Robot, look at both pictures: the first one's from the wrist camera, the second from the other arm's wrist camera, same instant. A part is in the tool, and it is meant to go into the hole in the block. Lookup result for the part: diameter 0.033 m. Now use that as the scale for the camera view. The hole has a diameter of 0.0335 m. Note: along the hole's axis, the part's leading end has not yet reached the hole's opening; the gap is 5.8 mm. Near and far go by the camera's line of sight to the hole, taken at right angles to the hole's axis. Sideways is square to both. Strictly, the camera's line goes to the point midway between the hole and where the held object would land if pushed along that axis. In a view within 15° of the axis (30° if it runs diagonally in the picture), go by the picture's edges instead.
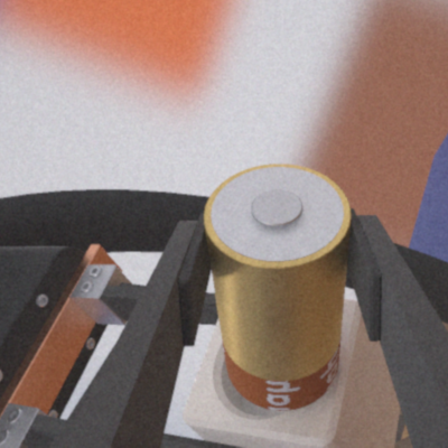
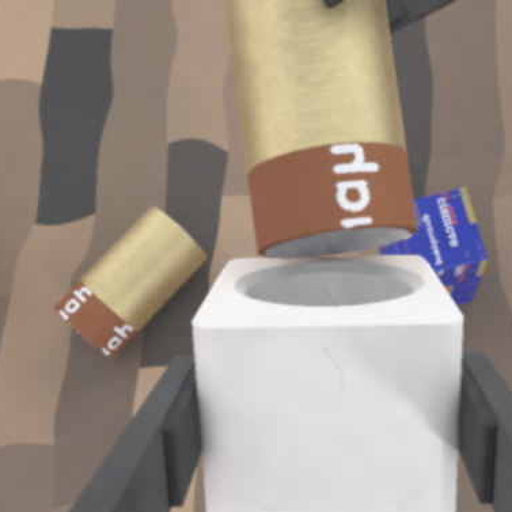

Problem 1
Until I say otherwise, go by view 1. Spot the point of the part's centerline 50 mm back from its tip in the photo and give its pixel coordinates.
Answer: (278, 243)
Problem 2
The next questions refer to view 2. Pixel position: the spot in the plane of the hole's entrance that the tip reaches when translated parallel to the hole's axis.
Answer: (337, 272)
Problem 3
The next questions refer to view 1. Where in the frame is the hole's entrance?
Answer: (267, 359)
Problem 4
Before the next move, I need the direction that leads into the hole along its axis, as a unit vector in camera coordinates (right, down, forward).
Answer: [0.39, 0.68, 0.62]
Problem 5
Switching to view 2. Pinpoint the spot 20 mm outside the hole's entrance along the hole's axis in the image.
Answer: (327, 178)
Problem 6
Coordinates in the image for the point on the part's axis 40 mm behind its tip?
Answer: (311, 54)
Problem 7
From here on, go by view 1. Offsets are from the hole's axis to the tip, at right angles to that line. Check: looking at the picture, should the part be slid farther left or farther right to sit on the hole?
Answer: Farther left
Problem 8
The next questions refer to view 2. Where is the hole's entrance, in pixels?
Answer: (328, 281)
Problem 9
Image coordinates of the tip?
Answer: (337, 244)
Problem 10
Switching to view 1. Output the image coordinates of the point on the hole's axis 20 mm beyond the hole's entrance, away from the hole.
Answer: (241, 324)
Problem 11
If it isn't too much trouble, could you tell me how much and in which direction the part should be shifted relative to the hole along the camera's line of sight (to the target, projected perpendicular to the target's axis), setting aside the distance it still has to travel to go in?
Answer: 7.2 mm away from the camera
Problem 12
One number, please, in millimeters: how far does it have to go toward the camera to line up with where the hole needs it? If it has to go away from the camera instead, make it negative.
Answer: -7.2 mm
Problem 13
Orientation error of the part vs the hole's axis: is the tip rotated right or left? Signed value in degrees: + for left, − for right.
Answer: +17
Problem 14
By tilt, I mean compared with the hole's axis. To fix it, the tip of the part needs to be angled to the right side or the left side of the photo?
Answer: It needs to be angled to the right side.
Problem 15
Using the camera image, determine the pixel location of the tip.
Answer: (282, 357)
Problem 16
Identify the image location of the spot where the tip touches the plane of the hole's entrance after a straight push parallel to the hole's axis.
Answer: (289, 367)
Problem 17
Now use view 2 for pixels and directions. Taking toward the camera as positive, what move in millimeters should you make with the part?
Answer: 7.9 mm
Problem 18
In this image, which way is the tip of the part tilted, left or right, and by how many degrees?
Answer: Right, 7 degrees
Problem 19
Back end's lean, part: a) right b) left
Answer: b
